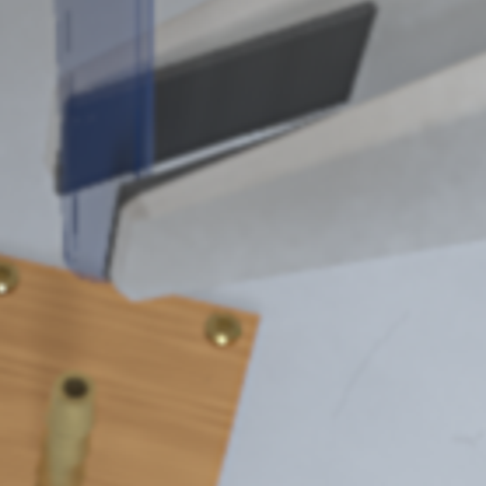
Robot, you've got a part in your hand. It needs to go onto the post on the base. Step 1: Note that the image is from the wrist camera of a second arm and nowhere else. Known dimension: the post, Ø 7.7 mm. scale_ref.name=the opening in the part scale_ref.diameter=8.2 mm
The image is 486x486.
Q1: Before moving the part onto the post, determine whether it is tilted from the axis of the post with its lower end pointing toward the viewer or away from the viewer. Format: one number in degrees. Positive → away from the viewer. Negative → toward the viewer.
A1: -6
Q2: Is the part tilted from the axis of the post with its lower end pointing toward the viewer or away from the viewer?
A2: Toward
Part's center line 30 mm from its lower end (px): [104, 64]
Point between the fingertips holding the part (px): [86, 192]
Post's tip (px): [74, 387]
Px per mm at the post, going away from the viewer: 5.8
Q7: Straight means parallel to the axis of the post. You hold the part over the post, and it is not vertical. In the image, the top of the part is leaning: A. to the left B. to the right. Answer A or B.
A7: A
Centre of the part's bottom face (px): [106, 255]
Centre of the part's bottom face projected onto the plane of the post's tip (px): [84, 385]
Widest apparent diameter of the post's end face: 43 px
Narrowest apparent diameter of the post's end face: 35 px
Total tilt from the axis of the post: 10°
